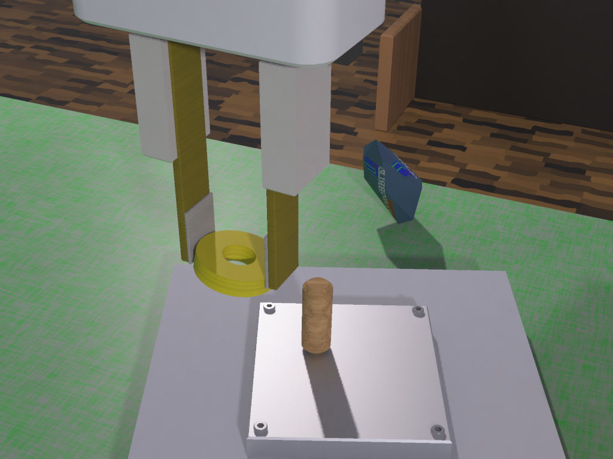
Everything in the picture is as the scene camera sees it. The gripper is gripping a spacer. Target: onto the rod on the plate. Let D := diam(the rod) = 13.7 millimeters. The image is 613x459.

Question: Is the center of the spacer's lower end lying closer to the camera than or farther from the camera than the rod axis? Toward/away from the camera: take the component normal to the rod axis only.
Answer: Closer
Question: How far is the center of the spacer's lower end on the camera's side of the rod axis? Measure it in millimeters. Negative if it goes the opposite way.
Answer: 18
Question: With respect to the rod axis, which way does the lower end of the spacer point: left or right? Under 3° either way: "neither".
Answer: Left
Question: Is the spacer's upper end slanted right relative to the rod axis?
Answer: Yes
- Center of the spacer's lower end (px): (235, 270)
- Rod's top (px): (317, 283)
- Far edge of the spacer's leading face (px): (237, 246)
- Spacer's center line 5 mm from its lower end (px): (237, 261)
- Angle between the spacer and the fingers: 11°
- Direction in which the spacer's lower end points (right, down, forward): [-0.20, 0.82, 0.54]
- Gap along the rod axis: 18 mm
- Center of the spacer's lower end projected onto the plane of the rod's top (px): (236, 306)
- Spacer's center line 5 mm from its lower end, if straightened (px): (235, 260)
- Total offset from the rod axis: 39 mm
